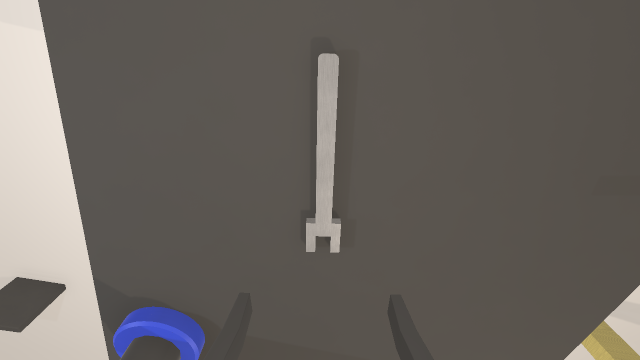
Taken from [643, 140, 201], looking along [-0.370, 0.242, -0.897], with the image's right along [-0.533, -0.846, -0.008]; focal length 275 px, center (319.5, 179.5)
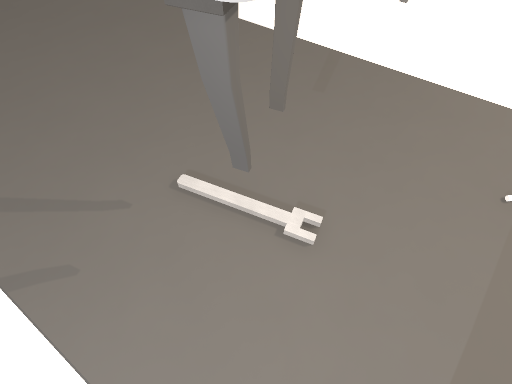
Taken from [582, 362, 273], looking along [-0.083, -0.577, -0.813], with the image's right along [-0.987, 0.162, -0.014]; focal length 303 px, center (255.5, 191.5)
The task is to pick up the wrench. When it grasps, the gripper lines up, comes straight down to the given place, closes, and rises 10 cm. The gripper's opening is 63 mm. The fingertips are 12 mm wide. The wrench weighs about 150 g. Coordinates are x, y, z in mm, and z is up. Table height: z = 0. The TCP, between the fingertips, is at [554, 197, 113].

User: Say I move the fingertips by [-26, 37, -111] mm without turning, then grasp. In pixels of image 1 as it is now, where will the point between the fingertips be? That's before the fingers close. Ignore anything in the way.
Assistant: [301, 230]

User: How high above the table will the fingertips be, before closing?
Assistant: 2 mm

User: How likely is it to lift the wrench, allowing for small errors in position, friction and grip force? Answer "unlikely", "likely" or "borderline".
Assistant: unlikely

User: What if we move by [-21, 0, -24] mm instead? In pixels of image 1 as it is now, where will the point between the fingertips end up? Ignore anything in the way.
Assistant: [340, 289]

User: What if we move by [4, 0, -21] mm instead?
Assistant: [316, 264]

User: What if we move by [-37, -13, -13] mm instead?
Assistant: [377, 314]

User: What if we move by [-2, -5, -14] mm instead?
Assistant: [330, 279]
